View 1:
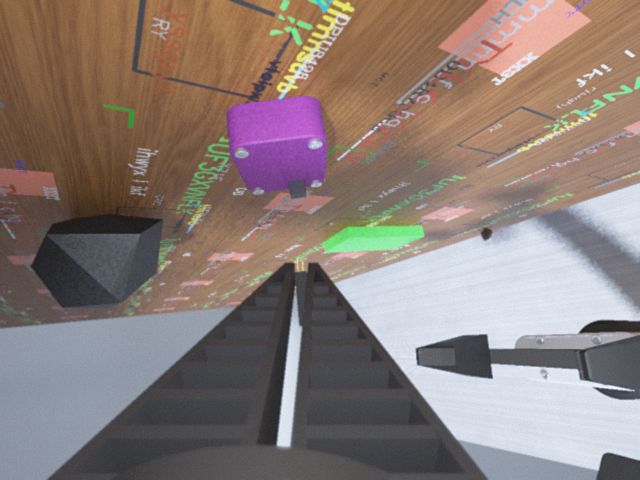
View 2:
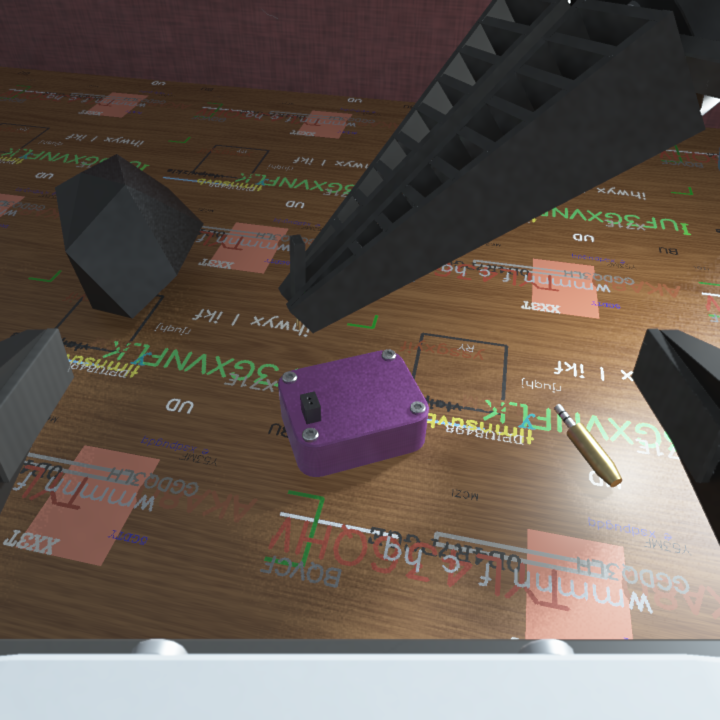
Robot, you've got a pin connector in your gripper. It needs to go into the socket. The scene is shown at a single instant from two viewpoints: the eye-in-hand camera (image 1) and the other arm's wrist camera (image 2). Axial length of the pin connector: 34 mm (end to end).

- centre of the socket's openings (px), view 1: (298, 196)
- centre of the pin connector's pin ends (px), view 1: (299, 258)
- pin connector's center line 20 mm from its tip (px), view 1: (302, 296)
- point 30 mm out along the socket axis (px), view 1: (305, 249)
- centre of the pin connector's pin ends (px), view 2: (298, 327)
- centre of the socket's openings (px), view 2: (310, 400)
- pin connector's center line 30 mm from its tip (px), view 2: (297, 251)
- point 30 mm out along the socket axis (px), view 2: (306, 342)
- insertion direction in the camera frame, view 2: [0.00, 0.72, 0.70]
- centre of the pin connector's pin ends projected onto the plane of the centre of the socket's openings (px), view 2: (303, 394)
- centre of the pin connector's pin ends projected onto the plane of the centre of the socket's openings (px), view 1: (291, 198)
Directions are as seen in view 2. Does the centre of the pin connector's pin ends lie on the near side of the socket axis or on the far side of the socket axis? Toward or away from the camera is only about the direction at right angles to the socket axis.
far side
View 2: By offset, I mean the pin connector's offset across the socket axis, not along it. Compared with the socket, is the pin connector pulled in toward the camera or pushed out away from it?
Pushed out
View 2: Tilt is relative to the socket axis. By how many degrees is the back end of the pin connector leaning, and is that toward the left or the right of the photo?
3°, toward the right.
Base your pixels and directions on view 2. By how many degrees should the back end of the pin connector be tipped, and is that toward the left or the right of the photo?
3°, toward the left.
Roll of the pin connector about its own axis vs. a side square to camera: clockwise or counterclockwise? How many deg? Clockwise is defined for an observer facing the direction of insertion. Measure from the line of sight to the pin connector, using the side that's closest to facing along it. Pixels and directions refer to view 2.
Can't tell exactly from this view: somewhere between 3° counterclockwise and 38° counterclockwise. I'd look again from closer, or from another side.
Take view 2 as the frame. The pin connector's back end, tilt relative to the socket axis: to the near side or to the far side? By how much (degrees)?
far side, 3°
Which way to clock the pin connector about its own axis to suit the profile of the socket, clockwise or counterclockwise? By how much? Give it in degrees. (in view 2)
Hard to tell from this view: probably between 6° clockwise and 29° counterclockwise. I'd look again from closer, or from another side.
